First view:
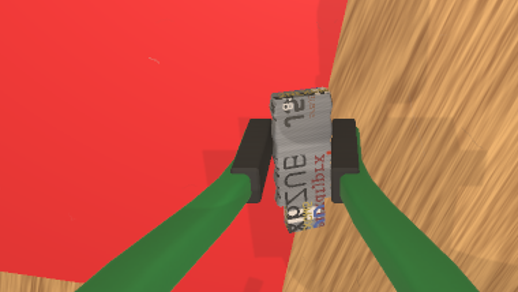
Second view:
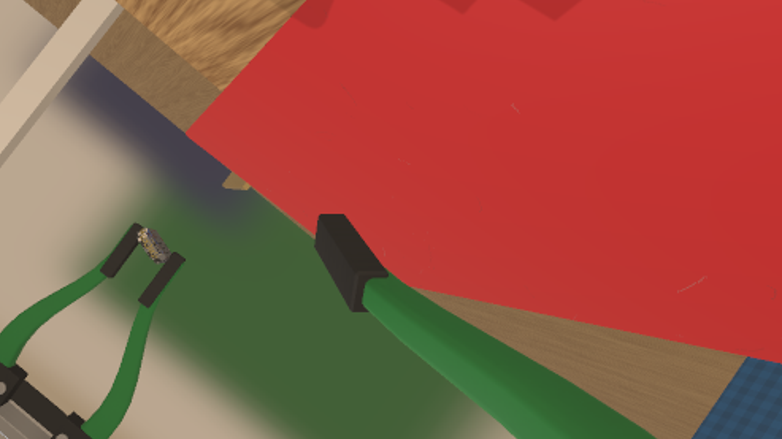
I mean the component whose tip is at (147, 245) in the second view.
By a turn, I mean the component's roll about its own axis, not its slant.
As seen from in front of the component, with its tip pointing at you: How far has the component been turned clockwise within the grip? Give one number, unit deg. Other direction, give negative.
20

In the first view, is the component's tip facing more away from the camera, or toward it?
Away
